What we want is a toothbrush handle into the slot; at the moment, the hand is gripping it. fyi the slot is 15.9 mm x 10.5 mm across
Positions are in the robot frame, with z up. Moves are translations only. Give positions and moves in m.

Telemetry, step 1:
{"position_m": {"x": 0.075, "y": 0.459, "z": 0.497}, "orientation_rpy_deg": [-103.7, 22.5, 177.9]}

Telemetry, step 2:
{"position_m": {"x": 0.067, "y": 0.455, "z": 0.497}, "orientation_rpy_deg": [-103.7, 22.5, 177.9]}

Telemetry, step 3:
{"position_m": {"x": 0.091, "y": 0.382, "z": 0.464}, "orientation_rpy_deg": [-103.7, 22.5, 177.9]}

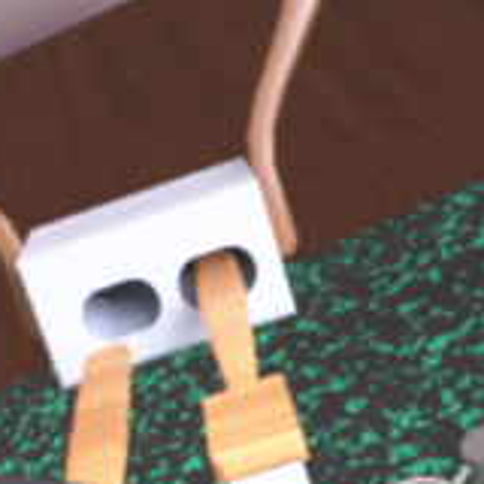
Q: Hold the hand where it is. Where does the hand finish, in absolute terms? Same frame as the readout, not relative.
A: {"x": 0.091, "y": 0.382, "z": 0.464}

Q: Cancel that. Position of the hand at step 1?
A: {"x": 0.075, "y": 0.459, "z": 0.497}
